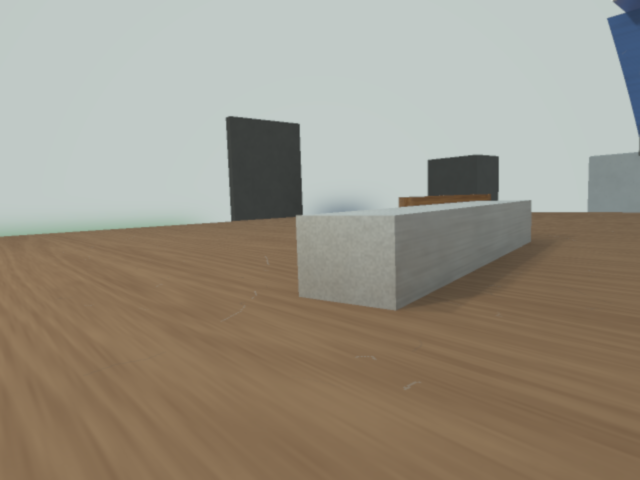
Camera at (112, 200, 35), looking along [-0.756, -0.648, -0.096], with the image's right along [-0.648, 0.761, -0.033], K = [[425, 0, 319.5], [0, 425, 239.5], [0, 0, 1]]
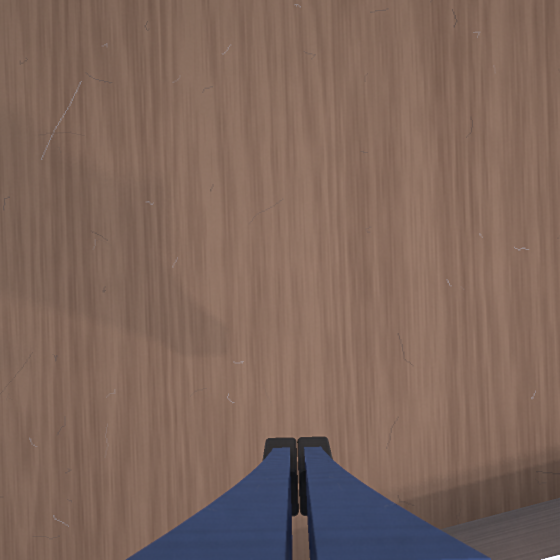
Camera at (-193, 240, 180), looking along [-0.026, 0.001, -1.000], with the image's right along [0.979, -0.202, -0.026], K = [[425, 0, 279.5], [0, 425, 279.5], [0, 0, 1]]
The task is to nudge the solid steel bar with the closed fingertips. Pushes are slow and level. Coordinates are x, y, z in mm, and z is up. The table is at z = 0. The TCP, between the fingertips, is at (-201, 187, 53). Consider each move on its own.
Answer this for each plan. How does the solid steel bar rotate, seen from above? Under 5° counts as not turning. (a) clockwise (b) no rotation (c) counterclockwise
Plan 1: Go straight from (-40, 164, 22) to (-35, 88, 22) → a
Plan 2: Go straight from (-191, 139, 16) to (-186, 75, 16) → c
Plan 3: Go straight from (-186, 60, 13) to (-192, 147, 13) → a
